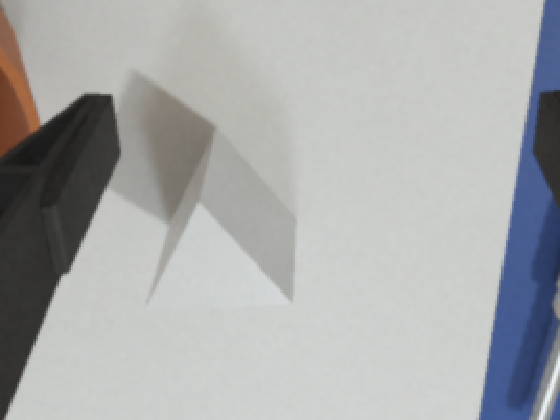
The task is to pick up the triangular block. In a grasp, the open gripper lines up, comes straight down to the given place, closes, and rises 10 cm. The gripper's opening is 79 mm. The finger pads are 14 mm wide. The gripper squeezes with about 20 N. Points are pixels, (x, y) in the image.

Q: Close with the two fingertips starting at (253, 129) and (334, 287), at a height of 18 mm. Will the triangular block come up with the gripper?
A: No
